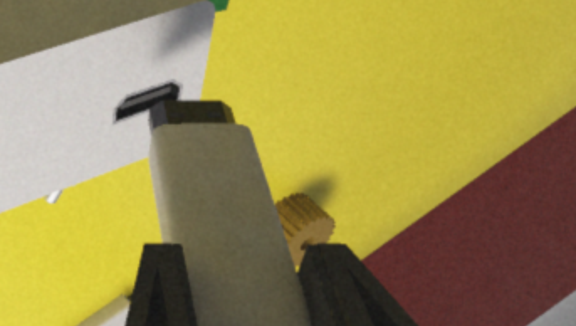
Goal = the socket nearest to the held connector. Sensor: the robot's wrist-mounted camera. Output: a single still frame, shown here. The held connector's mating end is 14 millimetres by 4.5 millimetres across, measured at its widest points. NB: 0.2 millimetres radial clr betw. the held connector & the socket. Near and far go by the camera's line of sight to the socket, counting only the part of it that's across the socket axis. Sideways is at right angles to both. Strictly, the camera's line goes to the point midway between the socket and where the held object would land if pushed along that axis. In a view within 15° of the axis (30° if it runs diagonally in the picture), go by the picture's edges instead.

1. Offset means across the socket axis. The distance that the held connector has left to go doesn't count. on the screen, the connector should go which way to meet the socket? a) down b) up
a

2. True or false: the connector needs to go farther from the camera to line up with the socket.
True

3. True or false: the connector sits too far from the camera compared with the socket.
False

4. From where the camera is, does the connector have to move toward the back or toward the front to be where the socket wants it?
back

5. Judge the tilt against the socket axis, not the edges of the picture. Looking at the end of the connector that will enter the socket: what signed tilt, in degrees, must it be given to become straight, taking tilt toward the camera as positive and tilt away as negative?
18°

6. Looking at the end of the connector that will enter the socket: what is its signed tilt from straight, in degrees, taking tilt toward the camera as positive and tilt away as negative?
-18°

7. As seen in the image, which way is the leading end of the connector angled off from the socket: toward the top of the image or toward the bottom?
top

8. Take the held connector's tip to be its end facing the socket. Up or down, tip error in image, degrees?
Up 21°

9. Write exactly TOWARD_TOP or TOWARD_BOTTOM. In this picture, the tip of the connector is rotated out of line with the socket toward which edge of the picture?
TOWARD_TOP
